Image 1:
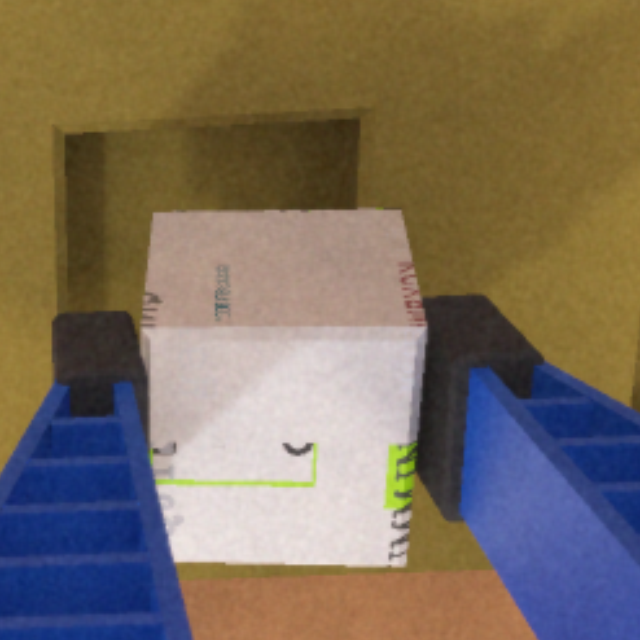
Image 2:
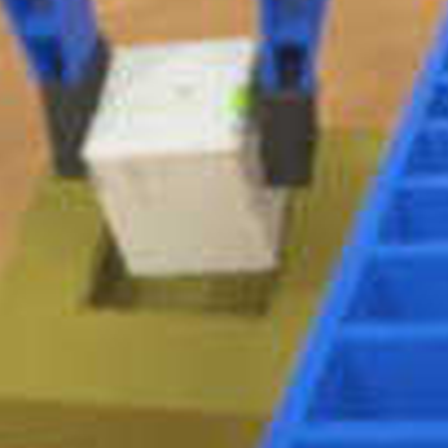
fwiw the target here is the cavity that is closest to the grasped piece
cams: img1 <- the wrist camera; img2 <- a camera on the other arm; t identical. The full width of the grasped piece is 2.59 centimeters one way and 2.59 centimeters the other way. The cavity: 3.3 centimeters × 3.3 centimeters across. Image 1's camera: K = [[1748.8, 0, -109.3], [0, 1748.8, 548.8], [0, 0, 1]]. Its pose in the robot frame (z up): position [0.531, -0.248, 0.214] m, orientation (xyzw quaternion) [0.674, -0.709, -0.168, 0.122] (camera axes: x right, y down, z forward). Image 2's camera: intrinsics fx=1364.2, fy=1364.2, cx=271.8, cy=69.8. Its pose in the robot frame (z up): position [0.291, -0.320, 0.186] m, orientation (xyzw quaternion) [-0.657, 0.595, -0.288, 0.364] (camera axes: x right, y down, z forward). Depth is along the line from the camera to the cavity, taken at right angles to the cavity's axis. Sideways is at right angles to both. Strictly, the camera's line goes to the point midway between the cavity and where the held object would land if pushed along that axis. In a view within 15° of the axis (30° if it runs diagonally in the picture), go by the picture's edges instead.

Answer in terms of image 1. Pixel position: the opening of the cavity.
(211, 272)
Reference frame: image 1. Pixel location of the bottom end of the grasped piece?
(271, 318)
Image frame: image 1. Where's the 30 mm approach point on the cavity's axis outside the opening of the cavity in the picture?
(245, 349)
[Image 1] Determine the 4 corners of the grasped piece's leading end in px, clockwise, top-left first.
(162, 217), (390, 213), (375, 415), (161, 413)
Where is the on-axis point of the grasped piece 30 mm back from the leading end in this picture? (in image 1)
(276, 445)
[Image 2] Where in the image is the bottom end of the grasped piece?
(214, 219)
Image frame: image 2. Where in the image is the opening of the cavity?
(191, 245)
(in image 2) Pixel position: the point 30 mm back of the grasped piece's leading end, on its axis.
(174, 100)
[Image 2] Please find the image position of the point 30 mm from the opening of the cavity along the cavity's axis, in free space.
(176, 117)
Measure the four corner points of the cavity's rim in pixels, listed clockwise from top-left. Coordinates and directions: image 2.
(124, 185), (289, 192), (267, 313), (84, 303)
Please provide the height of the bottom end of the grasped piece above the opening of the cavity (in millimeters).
9.3 mm
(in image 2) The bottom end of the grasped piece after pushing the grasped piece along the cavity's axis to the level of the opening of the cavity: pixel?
(218, 257)
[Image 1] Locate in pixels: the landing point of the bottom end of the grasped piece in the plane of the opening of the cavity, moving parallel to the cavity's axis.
(259, 295)
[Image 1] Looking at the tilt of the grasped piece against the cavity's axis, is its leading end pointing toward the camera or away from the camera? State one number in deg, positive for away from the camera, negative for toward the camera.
-4
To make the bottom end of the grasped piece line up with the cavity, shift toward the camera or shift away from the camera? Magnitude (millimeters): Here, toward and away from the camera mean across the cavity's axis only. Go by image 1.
Toward, 5.1 mm
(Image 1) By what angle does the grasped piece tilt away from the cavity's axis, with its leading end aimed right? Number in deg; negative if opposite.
10
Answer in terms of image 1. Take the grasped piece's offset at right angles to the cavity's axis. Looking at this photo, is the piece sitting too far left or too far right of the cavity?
It's sitting too far right.
